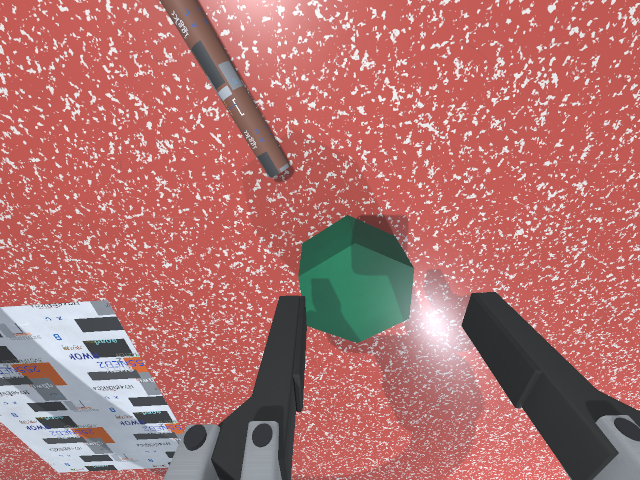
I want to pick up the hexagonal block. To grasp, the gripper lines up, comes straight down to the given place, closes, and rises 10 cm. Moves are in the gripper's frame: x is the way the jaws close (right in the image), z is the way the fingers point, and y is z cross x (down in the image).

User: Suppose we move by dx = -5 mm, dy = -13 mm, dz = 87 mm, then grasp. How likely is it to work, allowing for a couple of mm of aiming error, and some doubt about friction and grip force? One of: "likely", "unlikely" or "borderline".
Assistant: unlikely
